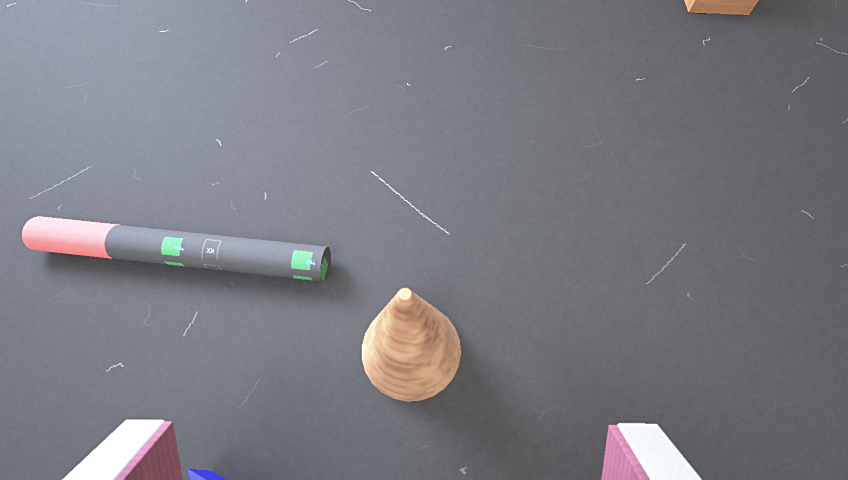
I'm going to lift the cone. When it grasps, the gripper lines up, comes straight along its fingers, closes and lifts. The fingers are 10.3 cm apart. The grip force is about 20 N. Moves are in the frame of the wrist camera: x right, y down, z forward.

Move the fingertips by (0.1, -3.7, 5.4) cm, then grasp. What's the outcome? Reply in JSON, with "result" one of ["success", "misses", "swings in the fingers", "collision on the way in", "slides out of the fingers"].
{"result": "success"}
